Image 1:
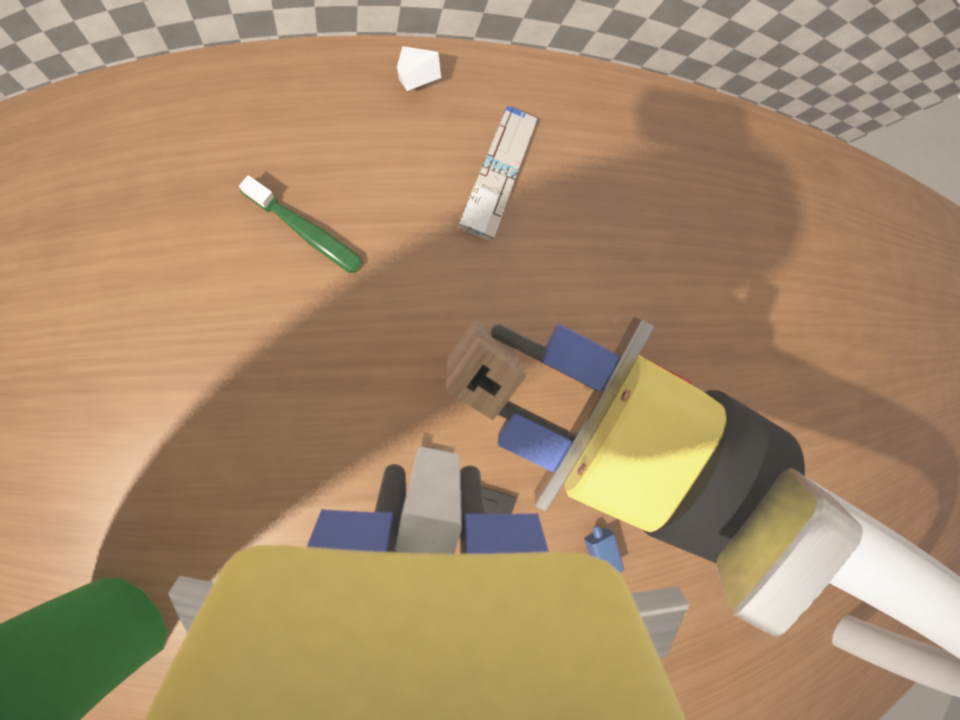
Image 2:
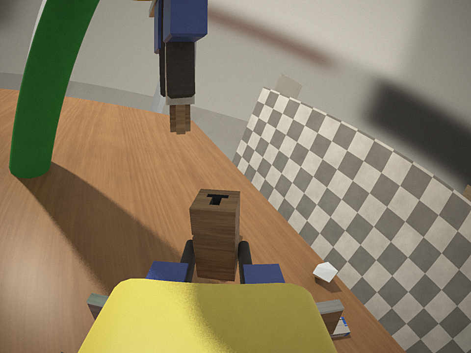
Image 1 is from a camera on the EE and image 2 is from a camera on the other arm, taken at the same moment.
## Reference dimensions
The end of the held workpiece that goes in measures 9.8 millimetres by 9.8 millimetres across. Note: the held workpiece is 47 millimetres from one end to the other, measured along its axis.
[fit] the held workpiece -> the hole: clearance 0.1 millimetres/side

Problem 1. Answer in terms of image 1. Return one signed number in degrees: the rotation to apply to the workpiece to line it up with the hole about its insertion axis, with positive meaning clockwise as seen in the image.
22
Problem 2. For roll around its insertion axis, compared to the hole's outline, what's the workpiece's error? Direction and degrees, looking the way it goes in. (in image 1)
Counterclockwise 22°
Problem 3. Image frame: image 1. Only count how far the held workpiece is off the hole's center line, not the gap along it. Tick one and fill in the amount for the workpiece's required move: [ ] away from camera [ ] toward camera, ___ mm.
Toward camera, 9.8 mm
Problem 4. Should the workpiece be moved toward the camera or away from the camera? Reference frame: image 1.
toward the camera
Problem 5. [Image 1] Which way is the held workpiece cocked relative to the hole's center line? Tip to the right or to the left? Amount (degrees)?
right, 1°
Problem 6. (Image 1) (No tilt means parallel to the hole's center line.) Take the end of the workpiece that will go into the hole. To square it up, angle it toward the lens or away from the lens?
Toward the lens
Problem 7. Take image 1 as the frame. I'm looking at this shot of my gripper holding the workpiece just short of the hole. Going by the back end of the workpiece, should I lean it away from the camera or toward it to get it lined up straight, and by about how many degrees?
Away from the camera, 2°
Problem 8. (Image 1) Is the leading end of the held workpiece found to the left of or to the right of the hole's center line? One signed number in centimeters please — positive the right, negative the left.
-1.68
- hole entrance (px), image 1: (486, 383)
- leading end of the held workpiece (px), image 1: (437, 449)
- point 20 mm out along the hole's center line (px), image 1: (490, 404)
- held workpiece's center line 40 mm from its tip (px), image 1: (428, 526)
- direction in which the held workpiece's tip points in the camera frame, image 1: [-0.04, -0.25, 0.97]
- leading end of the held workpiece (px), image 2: (180, 132)
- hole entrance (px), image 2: (216, 199)
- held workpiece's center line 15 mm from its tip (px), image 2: (180, 100)
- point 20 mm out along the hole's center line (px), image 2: (215, 158)
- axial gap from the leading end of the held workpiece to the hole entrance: 2.95 cm
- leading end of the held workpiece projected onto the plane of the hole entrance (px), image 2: (184, 189)
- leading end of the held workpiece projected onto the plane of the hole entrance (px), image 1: (439, 411)
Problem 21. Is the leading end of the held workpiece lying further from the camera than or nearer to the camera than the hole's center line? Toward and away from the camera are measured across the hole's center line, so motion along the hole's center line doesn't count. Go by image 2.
further
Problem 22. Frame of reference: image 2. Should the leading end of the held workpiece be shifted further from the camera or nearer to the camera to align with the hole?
nearer
